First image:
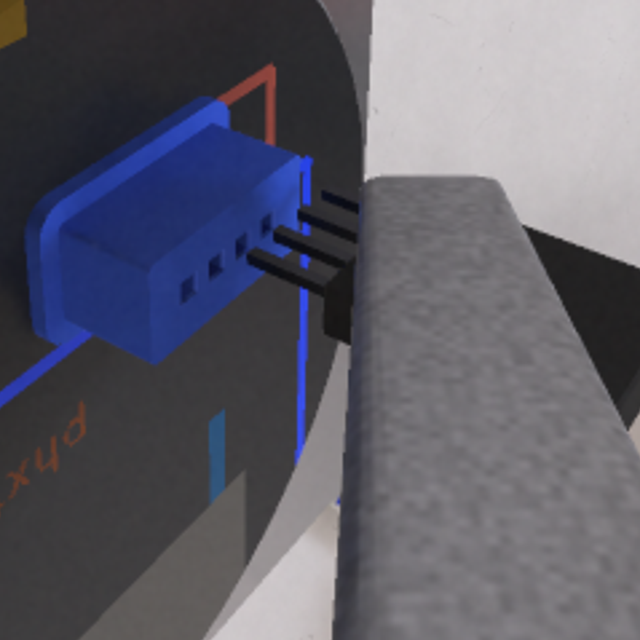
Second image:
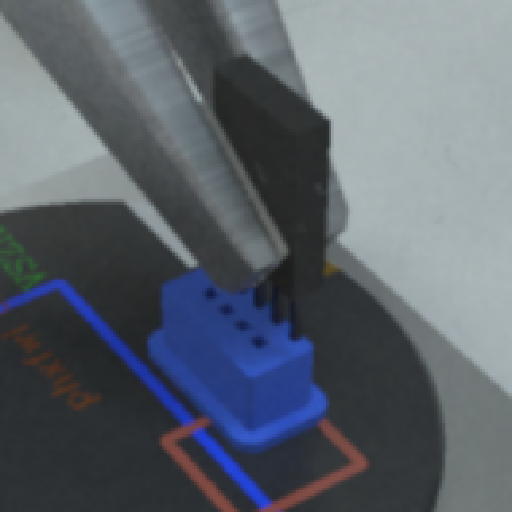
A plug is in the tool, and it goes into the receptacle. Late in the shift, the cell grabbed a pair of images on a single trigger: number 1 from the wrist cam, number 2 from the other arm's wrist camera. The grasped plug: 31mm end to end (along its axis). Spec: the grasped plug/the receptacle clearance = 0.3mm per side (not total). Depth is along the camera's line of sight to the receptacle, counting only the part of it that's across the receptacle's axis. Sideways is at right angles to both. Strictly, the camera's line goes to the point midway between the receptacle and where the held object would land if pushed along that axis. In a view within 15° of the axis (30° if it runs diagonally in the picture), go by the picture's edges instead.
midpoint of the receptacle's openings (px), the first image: (230, 254)
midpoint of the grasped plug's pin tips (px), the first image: (289, 222)
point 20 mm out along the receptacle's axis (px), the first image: (451, 351)
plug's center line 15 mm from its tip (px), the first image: (453, 289)
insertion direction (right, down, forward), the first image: [-0.82, -0.25, 0.51]
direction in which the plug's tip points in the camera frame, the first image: [-0.82, -0.25, 0.51]
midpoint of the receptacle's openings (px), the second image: (235, 316)
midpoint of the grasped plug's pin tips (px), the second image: (268, 314)
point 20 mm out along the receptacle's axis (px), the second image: (234, 180)
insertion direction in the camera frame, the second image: [0.00, 0.64, 0.77]
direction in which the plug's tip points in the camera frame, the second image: [0.00, 0.64, 0.77]
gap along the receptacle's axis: 2.7 mm
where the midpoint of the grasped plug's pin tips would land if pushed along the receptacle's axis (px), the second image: (268, 331)
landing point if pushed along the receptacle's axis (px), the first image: (262, 211)
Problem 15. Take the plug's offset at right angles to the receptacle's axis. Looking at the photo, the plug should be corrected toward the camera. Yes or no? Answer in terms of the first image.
Yes
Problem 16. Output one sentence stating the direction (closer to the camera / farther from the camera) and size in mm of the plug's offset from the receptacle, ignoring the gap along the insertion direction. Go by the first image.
The plug is 2.1 mm farther from the camera.
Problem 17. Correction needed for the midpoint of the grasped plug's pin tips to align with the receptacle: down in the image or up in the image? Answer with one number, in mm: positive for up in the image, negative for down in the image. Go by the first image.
-4.2
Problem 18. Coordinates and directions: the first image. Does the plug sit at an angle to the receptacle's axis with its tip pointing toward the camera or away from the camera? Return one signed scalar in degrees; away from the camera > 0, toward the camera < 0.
0.0
